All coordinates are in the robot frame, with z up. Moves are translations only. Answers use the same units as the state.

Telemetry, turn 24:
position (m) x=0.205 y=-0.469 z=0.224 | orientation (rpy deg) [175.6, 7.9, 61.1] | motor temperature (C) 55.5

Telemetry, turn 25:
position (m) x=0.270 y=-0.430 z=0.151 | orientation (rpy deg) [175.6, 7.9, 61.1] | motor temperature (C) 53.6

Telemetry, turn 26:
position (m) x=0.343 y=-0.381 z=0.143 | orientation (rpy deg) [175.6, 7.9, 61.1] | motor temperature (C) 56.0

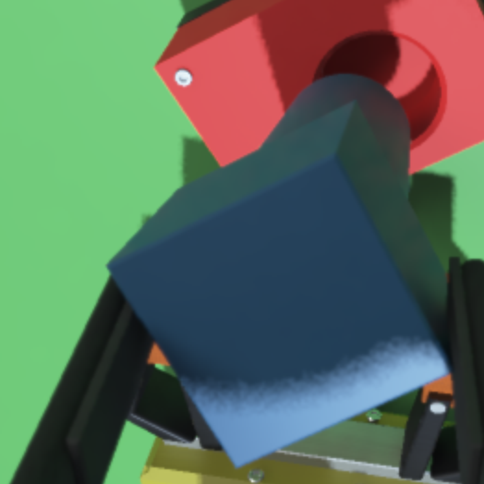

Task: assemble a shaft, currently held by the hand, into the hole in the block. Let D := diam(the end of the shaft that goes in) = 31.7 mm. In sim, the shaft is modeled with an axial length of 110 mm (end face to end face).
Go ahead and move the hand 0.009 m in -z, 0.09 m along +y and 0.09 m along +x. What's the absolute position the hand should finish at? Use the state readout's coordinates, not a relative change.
x=0.433 y=-0.291 z=0.134
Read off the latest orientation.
[175.6, 7.9, 61.1]
